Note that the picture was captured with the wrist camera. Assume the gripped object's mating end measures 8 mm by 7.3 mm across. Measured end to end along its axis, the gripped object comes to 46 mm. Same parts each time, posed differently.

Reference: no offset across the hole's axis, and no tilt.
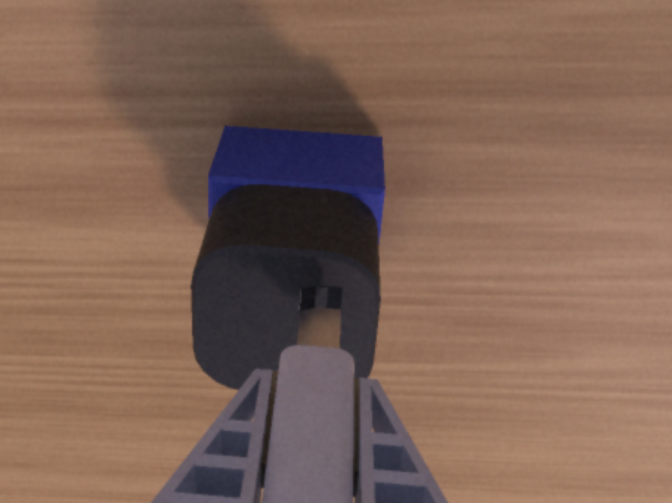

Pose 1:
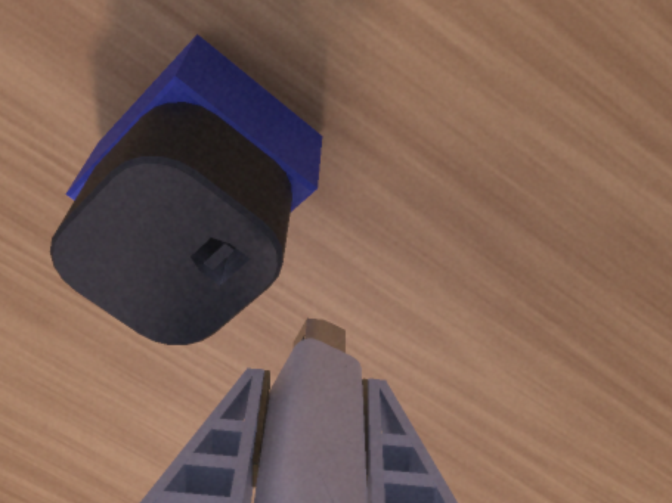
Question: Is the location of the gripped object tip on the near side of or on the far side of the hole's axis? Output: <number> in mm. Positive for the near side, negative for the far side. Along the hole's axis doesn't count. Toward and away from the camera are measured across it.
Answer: -12.0

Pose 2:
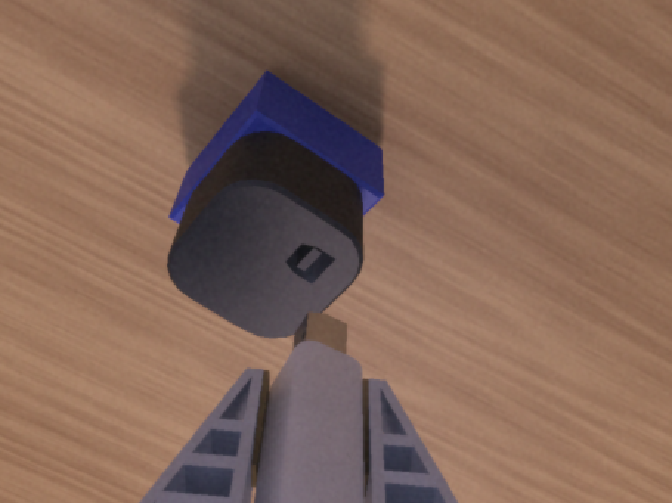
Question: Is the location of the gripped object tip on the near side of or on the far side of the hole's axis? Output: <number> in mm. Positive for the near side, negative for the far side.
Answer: 3.7

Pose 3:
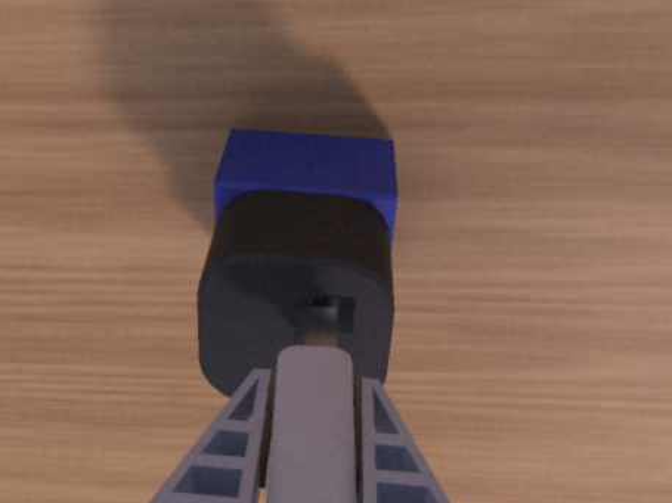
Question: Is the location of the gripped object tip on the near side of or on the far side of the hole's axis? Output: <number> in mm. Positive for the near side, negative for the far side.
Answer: -2.0

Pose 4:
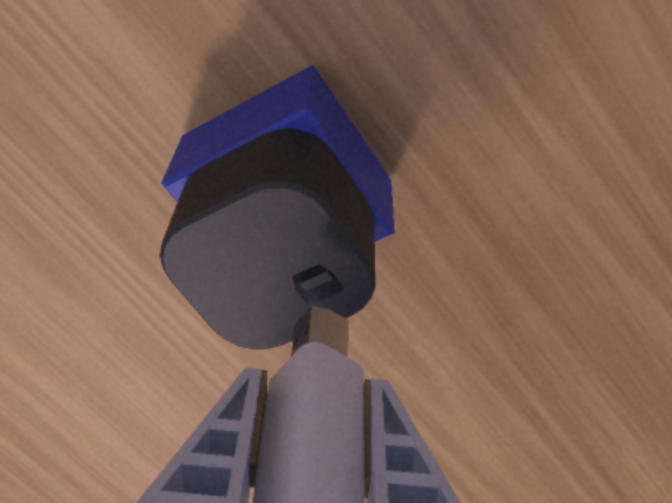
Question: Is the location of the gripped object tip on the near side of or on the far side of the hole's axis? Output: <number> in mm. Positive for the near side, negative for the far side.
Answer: 1.1

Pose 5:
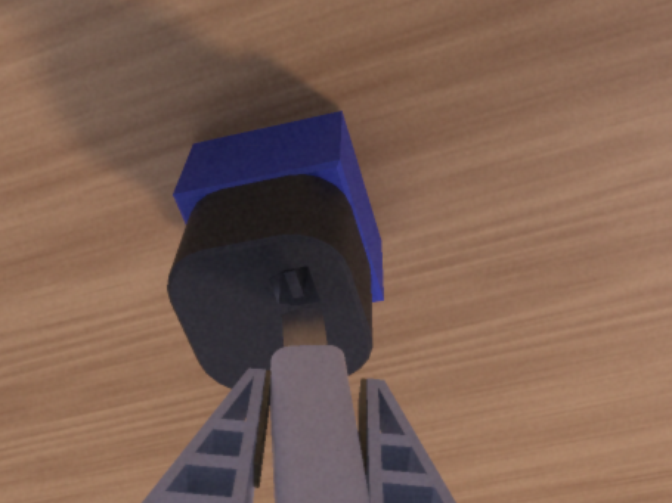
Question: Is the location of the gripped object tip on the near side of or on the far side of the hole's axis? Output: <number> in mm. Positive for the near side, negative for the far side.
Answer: -3.2

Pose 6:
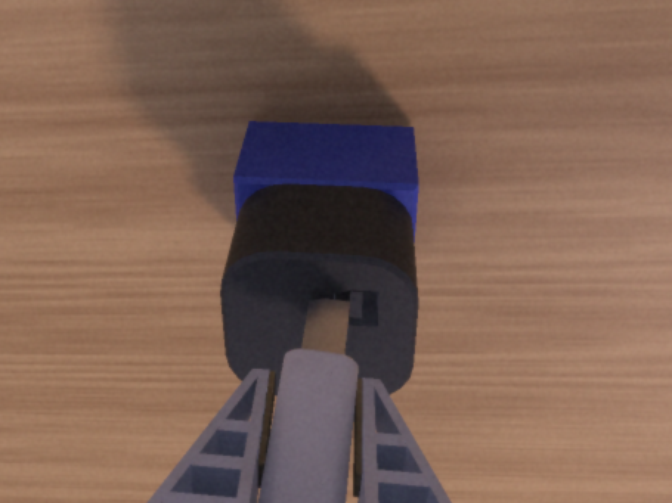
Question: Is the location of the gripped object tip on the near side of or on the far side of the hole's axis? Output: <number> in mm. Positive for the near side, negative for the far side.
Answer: -0.3

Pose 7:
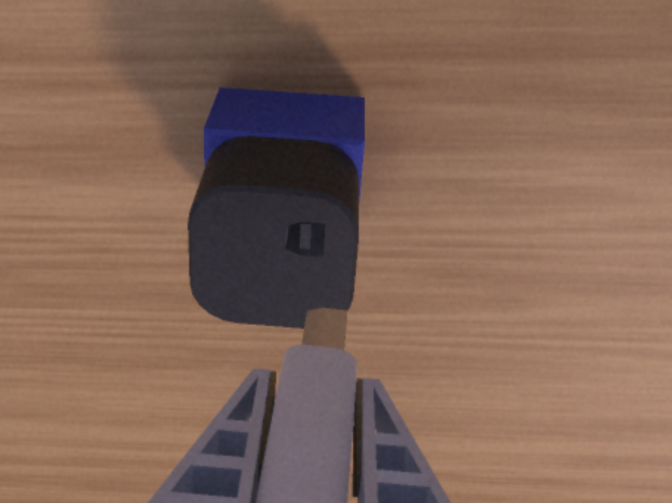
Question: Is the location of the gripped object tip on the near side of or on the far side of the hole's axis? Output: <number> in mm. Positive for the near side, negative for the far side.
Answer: -1.3
